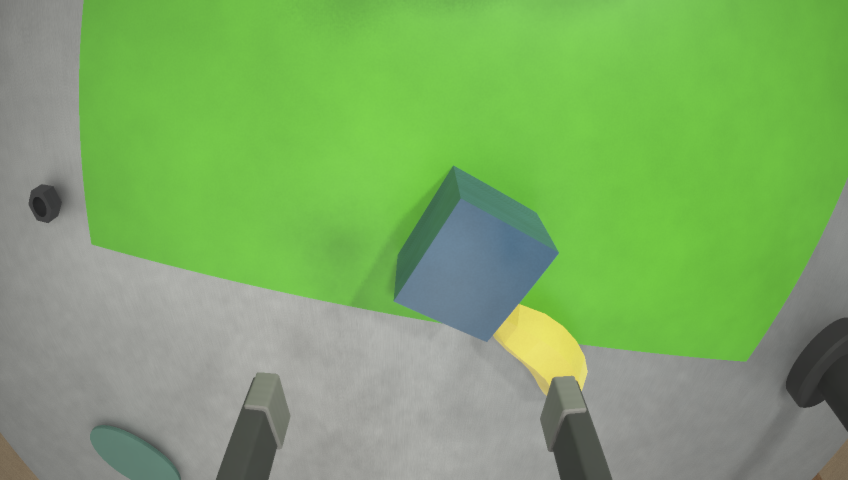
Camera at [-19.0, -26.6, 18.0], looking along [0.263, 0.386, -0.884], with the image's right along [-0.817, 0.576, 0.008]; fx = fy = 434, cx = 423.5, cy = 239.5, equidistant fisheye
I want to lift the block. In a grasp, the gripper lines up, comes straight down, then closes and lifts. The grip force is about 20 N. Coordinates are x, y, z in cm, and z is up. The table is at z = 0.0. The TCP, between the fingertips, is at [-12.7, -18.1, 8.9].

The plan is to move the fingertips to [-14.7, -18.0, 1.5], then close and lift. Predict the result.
It's held firmly, and lifts cleanly.

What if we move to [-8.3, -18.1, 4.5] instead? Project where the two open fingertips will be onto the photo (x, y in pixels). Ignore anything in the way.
[244, 356] and [431, 365]

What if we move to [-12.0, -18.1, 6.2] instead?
[289, 350] and [513, 354]

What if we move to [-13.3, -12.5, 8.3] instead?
[403, 457] and [607, 445]

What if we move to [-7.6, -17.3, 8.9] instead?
[216, 446] and [428, 463]
